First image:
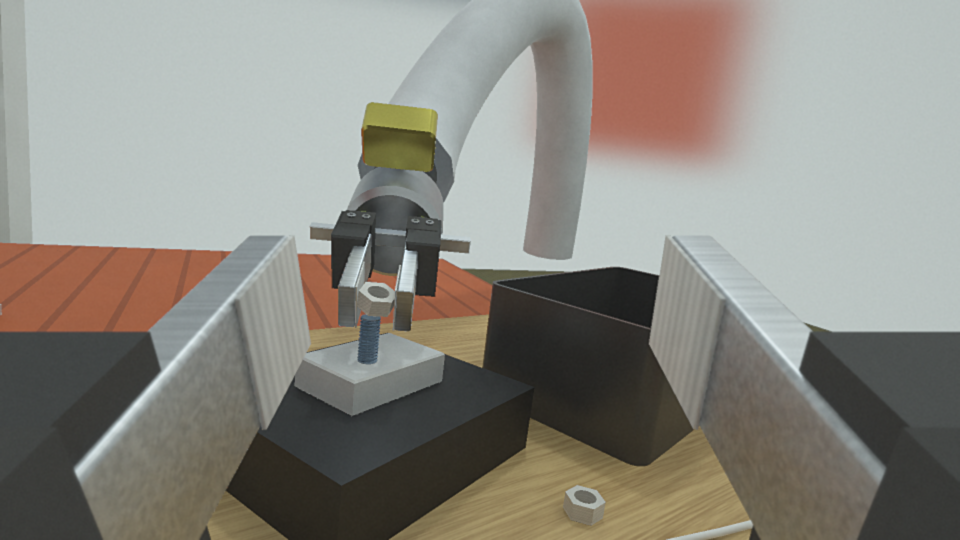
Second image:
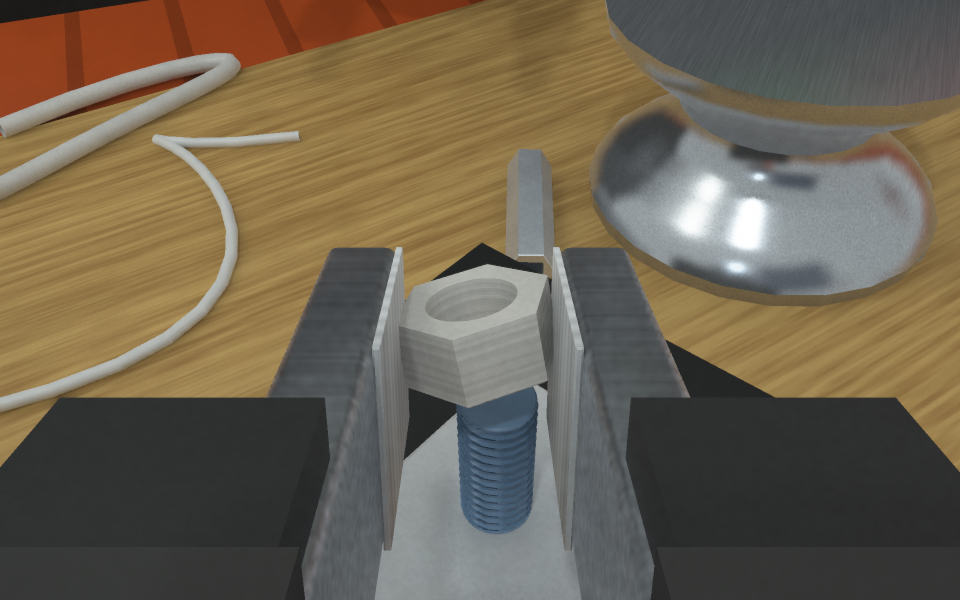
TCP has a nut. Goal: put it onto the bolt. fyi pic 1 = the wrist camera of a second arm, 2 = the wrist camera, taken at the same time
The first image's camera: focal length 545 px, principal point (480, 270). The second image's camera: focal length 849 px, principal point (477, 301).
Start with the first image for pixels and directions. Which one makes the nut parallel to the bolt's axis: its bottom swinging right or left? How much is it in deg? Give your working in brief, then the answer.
Bottom at (374, 306)
10 mm back along its center line: (379, 289)
If it were straight, that would be at (376, 286)
The difference has a component of 3.2 px right
At about 2.17 px/mm, that's 3.2 / 2.17 = 1.5 mm
Its back end leans asin(1.5 / 10) = 9° that way, so its bottom points left
Answer: Right, 9 deg

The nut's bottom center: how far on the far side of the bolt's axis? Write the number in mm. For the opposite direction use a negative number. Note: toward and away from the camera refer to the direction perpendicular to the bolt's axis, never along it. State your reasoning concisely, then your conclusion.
The first image: bottom at (374, 306), bolt at (370, 316)
The second image: bottom at (485, 364), bolt at (497, 398)
Let g be the gap along the axis, d the offset away from the first image's camera, and s the offset to the right in the first image
s ≈ 1.4 mm
In the first image it looks 4.8 mm out along the axis: 0.96 g + 0.28 d = 4.8
In the second image it looks 3.8 mm out along the axis: 0.65 g - 0.76 d - 0.08 s = 3.8
Solving: g = 5.2 mm, d = -0.7 mm
Answer: -0.7

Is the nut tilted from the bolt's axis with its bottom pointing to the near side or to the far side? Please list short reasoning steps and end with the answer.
Bottom at (374, 306)
10 mm back along its center line: (379, 289)
If it were straight, that would be at (376, 286)
The difference has a component of 1.5 px to the near side
At about 0.49 px/mm, that's 1.5 / 0.49 = 3.1 mm
Its back end leans asin(3.1 / 10) = 18° that way, so its bottom points to the far side
Answer: Far side
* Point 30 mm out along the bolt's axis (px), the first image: (375, 255)
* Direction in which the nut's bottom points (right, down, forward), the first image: [-0.30, 0.84, 0.44]
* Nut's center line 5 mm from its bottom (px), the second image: (477, 326)
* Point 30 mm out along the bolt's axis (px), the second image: (498, 191)
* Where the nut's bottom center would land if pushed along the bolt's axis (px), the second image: (485, 394)
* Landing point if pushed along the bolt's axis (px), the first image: (373, 317)
